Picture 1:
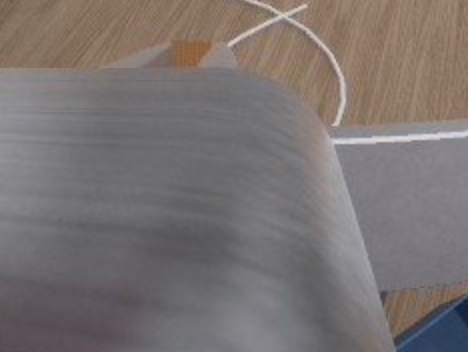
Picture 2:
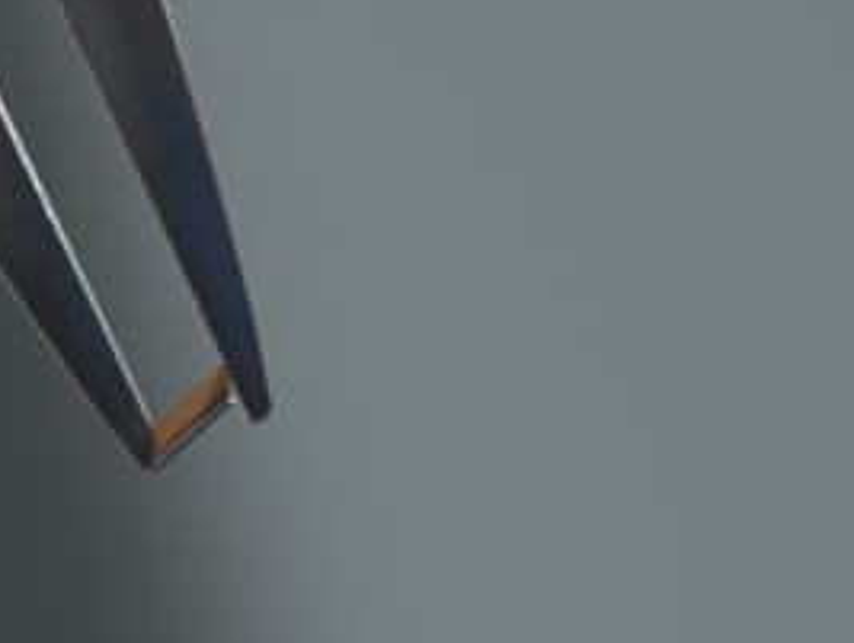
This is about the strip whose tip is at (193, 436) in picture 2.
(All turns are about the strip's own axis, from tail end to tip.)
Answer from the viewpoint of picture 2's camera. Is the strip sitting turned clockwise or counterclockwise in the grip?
Counterclockwise
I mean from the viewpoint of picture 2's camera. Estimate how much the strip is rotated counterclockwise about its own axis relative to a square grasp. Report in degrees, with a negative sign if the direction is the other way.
17.9
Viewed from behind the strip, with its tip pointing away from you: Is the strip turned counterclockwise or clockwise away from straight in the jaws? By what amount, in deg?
Clockwise, 17.9 deg
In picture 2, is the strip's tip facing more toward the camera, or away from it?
Toward
